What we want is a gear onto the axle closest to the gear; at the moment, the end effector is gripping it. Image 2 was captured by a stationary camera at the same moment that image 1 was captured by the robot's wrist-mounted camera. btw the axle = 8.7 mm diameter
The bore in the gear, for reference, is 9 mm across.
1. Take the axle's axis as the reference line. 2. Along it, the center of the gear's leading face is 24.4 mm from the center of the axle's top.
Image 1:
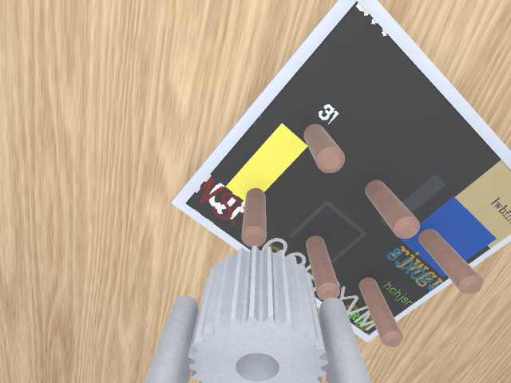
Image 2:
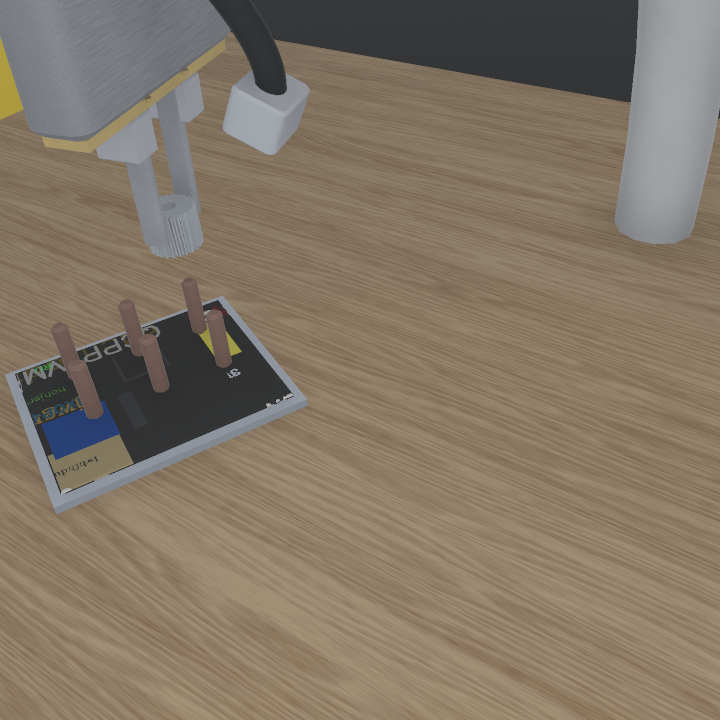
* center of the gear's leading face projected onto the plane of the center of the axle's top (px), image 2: [186, 281]
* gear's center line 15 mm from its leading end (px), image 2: [170, 219]
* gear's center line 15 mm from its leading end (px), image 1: [258, 336]
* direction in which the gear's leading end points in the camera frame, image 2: [0.09, 0.77, 0.63]
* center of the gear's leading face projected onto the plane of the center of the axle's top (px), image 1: [259, 240]
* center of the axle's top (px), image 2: [188, 279]
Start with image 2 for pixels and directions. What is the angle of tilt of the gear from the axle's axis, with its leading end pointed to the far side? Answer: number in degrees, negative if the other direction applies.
-1.4
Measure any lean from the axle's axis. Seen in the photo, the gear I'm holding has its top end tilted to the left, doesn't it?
Yes
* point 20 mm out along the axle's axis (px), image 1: [252, 278]
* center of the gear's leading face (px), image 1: [258, 289]
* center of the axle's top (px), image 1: [253, 239]
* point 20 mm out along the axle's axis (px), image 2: [181, 249]
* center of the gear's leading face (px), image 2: [177, 244]
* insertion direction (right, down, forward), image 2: [0.06, 0.76, 0.65]
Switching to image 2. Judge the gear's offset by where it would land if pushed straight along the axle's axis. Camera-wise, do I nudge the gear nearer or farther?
farther
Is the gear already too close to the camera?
Yes
